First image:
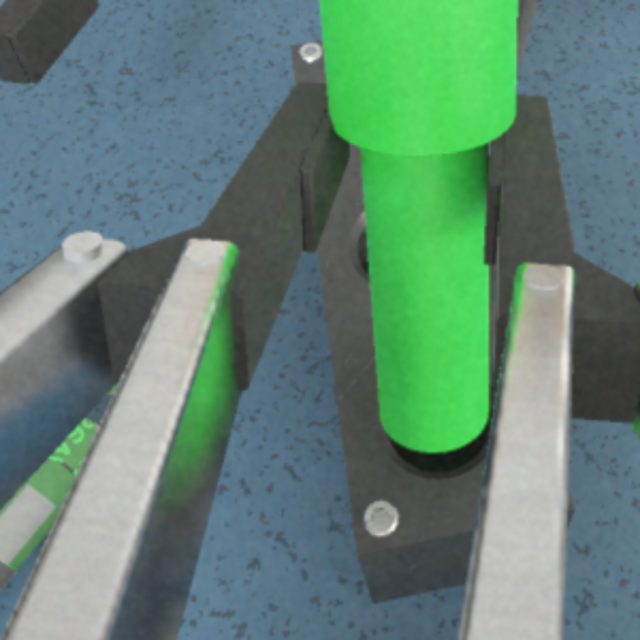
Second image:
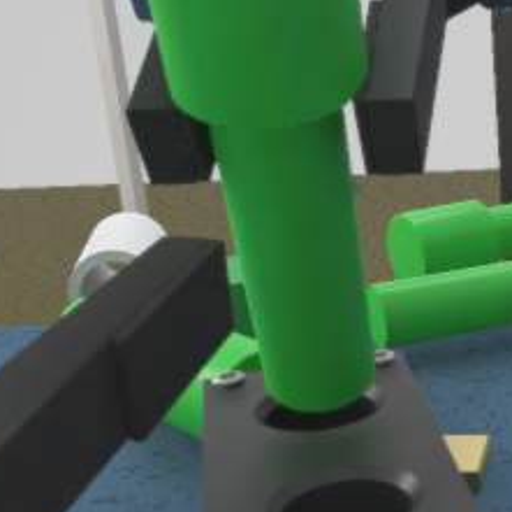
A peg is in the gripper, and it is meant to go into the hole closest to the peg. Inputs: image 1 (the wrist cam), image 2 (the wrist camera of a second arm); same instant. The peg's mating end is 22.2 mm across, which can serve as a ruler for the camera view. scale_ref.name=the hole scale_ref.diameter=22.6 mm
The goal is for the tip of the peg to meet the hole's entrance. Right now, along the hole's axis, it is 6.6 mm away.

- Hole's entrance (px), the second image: [320, 404]
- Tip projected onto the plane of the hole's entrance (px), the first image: [434, 421]
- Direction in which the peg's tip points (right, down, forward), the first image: [0.03, 0.89, 0.46]

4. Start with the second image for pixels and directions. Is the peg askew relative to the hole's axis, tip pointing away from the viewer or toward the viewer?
Away

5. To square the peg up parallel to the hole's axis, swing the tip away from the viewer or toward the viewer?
Toward
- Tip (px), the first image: [434, 409]
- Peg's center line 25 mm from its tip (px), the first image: [430, 313]
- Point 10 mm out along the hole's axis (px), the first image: [437, 397]

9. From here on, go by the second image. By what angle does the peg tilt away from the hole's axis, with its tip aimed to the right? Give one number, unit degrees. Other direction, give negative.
2

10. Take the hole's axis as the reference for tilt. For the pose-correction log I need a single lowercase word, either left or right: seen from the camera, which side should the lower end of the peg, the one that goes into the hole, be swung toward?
left
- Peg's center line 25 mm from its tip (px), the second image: [305, 278]
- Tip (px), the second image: [321, 371]
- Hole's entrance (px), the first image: [437, 415]
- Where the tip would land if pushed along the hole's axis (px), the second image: [324, 401]

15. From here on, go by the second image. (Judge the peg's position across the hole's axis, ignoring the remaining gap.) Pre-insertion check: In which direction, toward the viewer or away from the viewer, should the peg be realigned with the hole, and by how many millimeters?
Toward the viewer, 1.2 mm

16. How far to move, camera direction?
1.2 mm toward the camera.
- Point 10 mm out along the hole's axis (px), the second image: [315, 358]

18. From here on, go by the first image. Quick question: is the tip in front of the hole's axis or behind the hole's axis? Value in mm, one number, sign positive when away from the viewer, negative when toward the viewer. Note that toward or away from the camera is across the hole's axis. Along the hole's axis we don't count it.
-1.3

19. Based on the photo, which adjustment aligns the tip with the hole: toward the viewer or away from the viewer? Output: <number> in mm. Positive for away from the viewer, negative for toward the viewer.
1.3
